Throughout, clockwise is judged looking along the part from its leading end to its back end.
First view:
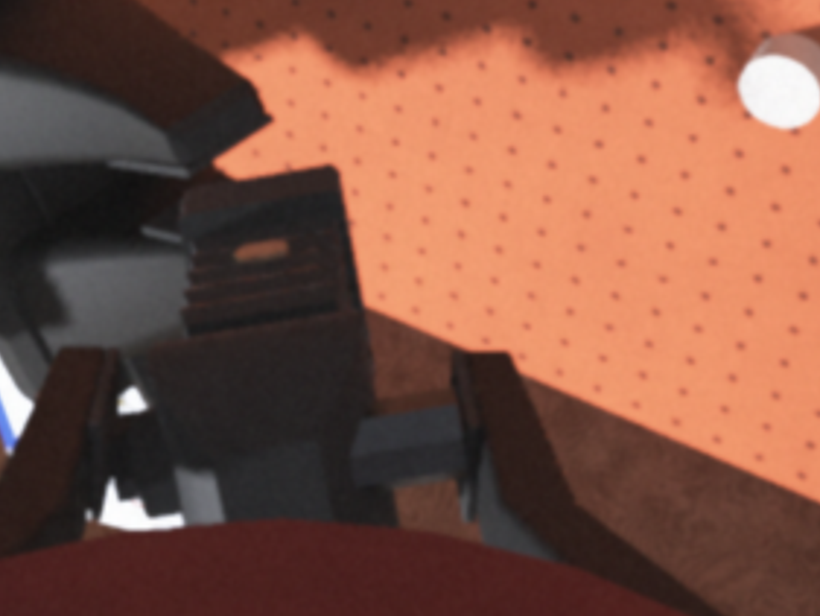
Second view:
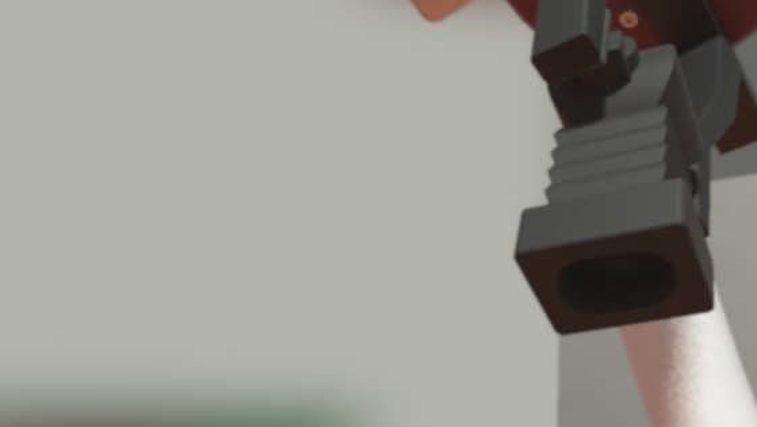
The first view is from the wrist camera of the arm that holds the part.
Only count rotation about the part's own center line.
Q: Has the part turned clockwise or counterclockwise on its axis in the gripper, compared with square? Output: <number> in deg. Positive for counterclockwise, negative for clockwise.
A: -11
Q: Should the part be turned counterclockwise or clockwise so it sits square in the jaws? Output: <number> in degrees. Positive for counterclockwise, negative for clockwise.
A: +11
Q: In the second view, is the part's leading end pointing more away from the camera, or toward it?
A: toward
